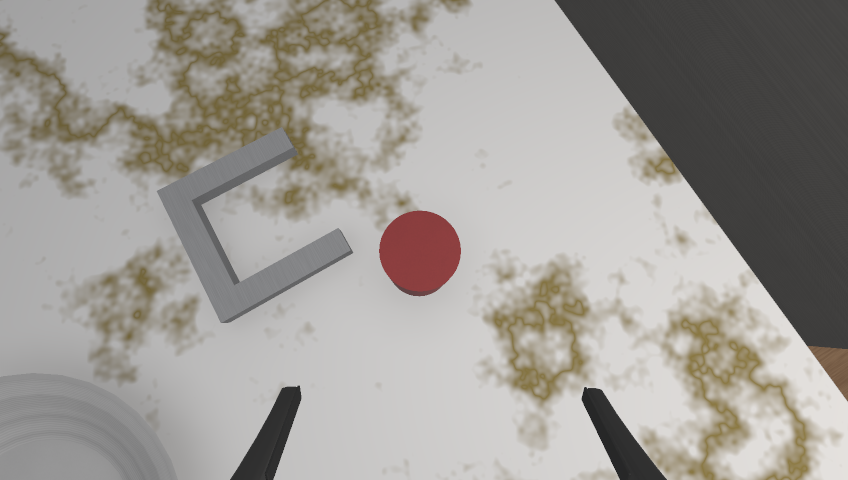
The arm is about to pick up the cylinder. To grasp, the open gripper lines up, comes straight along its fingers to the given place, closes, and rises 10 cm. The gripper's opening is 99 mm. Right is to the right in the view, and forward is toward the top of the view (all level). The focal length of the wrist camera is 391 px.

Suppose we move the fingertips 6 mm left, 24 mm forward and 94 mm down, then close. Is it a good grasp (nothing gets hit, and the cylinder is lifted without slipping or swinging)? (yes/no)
no

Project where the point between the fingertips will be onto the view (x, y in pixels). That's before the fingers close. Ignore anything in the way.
(421, 318)

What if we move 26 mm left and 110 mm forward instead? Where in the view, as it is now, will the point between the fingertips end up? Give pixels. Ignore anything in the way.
(375, 103)

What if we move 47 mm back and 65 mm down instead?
(434, 466)

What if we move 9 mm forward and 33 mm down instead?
(437, 356)

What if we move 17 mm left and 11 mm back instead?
(393, 426)

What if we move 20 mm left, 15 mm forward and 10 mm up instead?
(384, 349)

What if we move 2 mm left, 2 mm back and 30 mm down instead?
(433, 383)

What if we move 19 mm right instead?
(497, 392)
